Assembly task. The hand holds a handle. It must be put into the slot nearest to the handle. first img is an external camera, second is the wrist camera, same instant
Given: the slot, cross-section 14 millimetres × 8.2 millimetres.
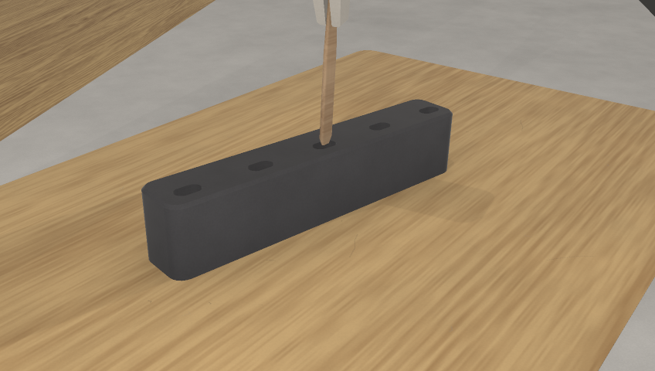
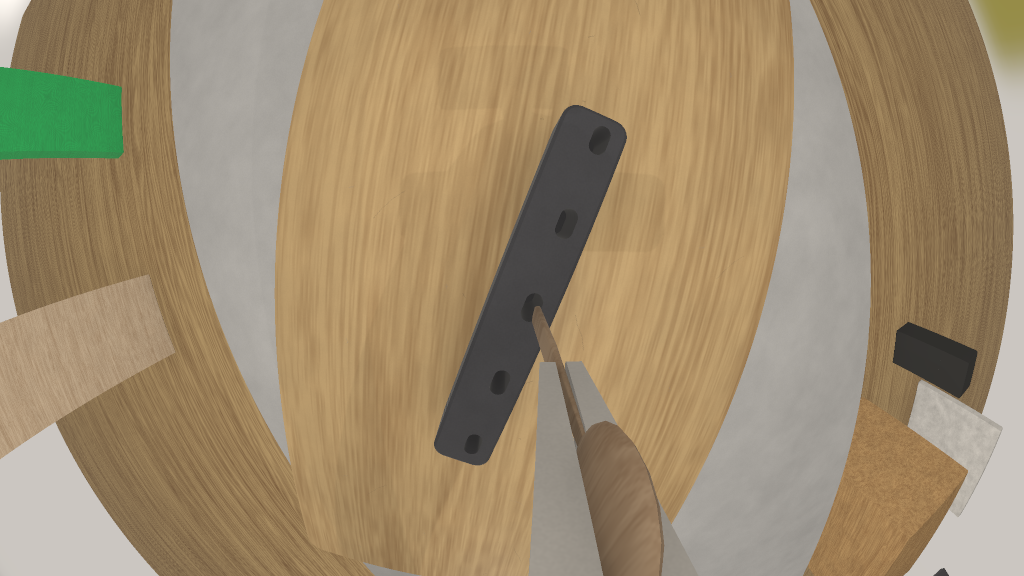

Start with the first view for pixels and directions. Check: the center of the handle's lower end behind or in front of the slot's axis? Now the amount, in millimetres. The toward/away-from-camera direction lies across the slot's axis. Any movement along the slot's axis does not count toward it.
2 mm in front
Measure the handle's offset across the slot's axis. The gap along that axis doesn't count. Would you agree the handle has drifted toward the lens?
Yes
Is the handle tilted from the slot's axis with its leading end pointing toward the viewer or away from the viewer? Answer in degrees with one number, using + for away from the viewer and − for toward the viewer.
+2
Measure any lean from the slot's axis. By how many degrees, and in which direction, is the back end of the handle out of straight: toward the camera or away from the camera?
2°, toward the camera
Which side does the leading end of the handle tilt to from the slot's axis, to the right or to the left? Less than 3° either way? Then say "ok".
ok
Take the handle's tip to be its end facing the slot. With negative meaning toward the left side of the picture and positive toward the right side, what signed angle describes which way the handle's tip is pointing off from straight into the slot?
-2°
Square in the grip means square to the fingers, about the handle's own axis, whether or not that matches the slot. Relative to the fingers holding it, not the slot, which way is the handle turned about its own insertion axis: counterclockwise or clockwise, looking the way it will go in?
Clockwise
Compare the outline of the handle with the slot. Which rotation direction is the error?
Counterclockwise
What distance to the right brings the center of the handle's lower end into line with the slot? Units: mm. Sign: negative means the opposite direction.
-1
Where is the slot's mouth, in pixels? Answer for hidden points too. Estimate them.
(324, 144)
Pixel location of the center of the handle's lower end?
(325, 143)
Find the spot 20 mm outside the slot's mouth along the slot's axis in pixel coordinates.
(324, 108)
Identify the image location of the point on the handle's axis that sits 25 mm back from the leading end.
(327, 98)
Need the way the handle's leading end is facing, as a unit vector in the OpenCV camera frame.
[-0.05, 0.88, 0.47]
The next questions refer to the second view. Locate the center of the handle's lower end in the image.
(535, 312)
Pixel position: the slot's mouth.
(531, 307)
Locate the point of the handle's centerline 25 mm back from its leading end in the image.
(542, 330)
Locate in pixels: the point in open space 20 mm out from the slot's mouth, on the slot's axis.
(534, 320)
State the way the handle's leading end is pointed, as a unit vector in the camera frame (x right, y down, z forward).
[-0.05, -0.23, 0.97]
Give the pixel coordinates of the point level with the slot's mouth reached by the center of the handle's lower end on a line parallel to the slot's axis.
(535, 311)
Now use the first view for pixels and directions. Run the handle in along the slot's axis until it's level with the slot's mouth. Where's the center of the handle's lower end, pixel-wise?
(325, 146)
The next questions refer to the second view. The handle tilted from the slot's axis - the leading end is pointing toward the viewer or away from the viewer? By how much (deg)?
1° toward
